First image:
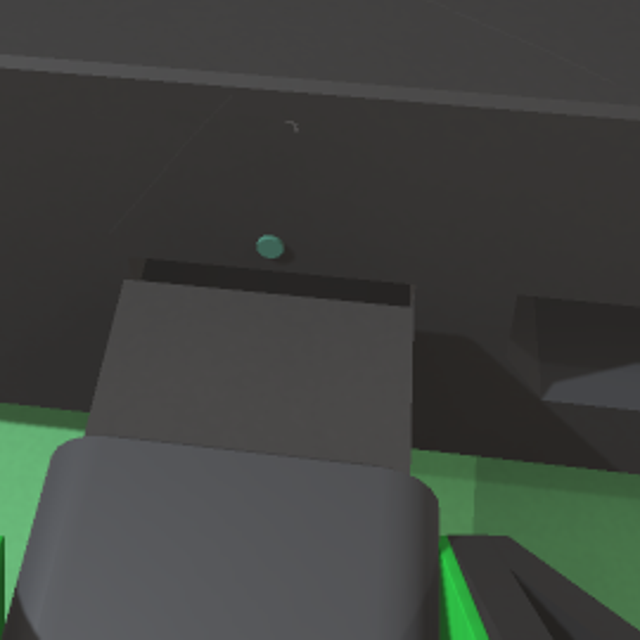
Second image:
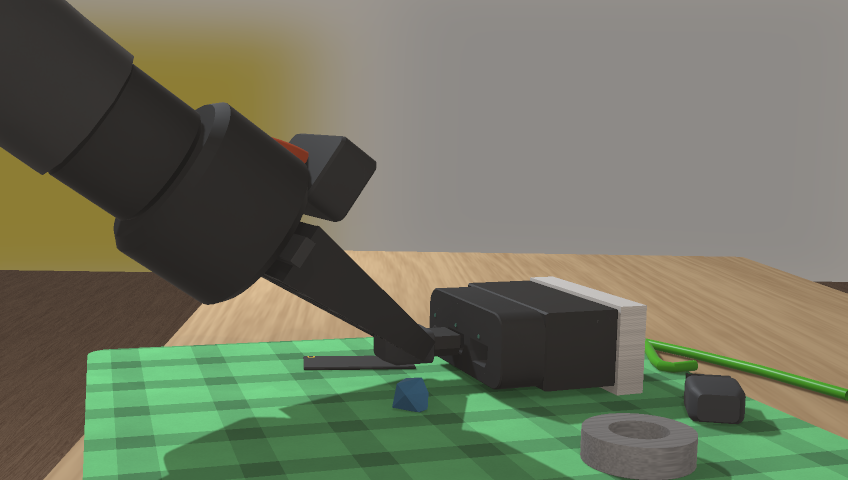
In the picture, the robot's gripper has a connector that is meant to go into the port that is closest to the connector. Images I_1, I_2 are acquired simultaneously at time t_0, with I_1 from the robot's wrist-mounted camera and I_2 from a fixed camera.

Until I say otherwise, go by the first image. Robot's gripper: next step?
It's lined up and straight, so push it straight in.
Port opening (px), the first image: (268, 322)
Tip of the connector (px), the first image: (266, 341)
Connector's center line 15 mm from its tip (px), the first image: (243, 512)
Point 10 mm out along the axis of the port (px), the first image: (254, 428)
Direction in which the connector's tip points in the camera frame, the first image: [0.13, -0.57, 0.81]
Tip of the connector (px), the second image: (452, 341)
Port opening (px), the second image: (455, 341)
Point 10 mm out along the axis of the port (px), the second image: (438, 342)
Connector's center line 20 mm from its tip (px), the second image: (418, 343)
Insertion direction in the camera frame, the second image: [0.93, -0.02, 0.37]
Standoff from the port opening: 2 mm
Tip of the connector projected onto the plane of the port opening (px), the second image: (455, 341)
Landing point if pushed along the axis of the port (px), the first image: (268, 323)
